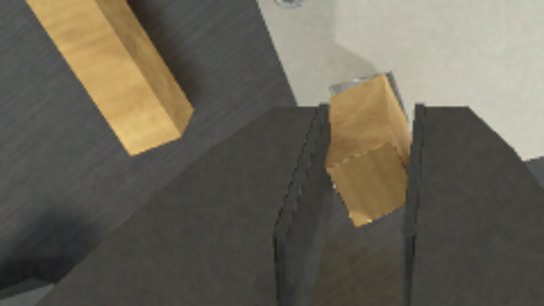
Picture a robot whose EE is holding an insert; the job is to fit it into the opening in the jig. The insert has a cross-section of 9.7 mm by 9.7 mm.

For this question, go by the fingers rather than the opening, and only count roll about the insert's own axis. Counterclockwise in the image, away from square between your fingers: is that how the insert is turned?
Yes

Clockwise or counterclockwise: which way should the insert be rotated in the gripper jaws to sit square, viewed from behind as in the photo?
Clockwise

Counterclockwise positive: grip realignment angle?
-23.3°

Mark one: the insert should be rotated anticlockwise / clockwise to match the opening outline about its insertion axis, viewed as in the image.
clockwise

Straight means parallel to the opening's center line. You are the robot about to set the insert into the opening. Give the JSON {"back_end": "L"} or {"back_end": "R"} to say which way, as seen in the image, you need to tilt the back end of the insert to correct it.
{"back_end": "L"}

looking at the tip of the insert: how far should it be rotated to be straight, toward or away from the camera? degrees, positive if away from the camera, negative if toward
-10.1°

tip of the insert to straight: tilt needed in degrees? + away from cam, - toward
-10.1°

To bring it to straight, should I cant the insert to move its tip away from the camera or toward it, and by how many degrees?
Tip toward the camera, 10.1°

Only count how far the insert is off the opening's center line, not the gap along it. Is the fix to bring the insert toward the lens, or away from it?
Away from the lens, 0.9 mm.

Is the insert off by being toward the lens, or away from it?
Toward the lens, 0.9 mm.
